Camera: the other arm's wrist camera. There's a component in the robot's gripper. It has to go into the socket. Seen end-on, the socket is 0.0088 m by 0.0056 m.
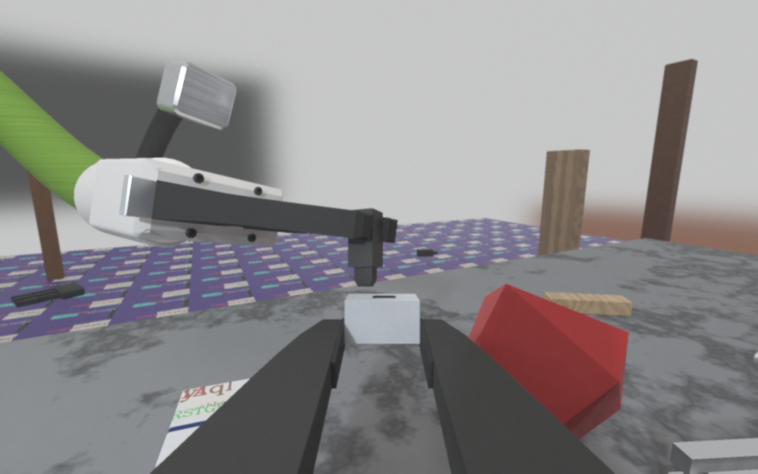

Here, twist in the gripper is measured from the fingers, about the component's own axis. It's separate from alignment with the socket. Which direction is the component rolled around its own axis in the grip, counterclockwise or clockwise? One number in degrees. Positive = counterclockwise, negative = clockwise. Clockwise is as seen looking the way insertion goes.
9
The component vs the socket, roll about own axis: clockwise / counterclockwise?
Clockwise
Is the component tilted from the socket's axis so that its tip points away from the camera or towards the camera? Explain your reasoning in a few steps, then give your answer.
If it were straight, the component would be seen about 82° from end-on
It's seen about 89° from end-on
Its tail end leans 89 - 82 = 7° away from the camera, so its tip points towards the camera
Final answer: Towards
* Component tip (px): (365,286)
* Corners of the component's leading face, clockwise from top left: (357,286), (361,286), (373,286), (369,286)
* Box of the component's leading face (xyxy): [357, 286, 373, 286]
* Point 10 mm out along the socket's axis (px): (384,271)
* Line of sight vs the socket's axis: 80 degrees
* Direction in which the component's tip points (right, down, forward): [0.00, 0.99, -0.13]
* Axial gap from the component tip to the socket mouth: 5.5 mm
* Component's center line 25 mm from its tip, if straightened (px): (365,219)
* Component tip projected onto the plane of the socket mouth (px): (365,301)
